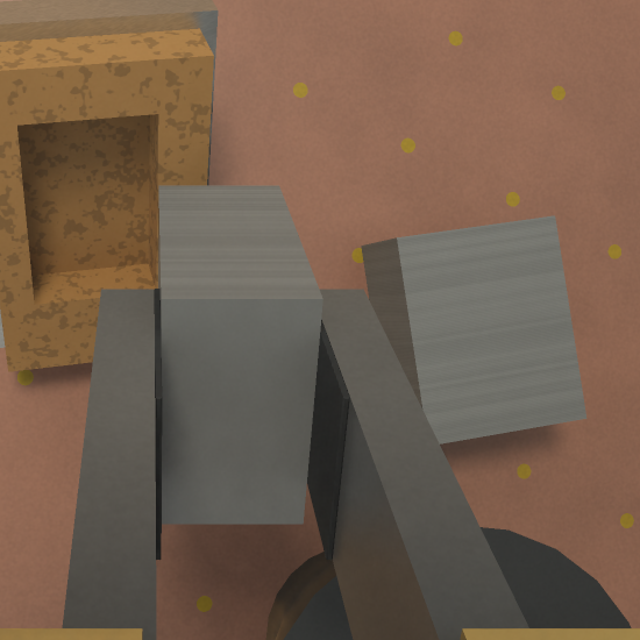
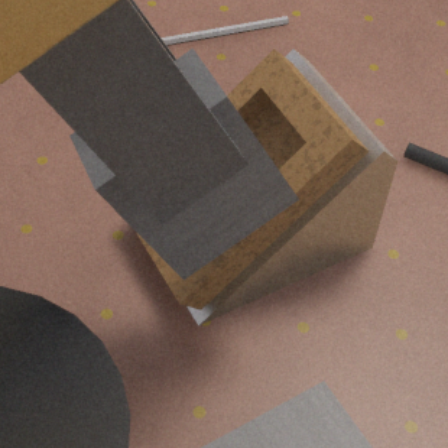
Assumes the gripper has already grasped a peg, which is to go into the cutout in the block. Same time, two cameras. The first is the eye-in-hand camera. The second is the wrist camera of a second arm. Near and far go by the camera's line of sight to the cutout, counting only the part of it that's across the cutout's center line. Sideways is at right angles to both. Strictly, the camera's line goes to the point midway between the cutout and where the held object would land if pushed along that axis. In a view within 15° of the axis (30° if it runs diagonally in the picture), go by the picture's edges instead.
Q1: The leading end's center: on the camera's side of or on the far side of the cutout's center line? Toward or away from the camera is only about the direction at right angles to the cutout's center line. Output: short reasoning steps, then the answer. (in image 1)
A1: Image 1: leading end at x=215, y=281, cutout at x=92, y=215
Image 2: leading end at x=225, y=213, cutout at x=234, y=162
Let g be the gap along the axis, d the offset away from image 1's camera, and s the offset to the right in image 1
s ≈ 16.2 mm
In image 1 it looks 14.4 mm out along the axis: 0.58 g + 0.81 d - 0.08 s = 14.4
In image 2 it looks 11.6 mm across the axis (down is positive): 0.99 d + 0.13 s = 11.6
Solving: g = 13.7 mm, d = 9.6 mm
Answer: far side

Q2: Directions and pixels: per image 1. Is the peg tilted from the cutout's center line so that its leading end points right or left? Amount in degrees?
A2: right, 6 deg

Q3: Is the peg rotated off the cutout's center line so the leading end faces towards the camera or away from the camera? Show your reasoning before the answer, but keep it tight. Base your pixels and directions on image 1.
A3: If it were straight, the peg would be seen about 41° from end-on
It's seen about 25° from end-on
Its rear end leans 41 - 25 = 16° towards the camera, so its leading end points away from the camera
Answer: away
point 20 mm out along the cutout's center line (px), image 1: x=109, y=291
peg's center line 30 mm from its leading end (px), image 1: x=230, y=379
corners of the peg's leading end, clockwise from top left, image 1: x=158, y=185, x=279, y=185, x=267, y=368, x=157, y=368
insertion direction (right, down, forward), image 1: [-0.17, -0.62, 0.77]
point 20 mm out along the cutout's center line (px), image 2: x=190, y=139
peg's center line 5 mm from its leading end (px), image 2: x=216, y=202
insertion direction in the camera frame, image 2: [0.54, 0.30, 0.78]
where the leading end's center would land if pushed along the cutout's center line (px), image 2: x=254, y=227
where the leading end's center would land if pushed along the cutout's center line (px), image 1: x=197, y=232
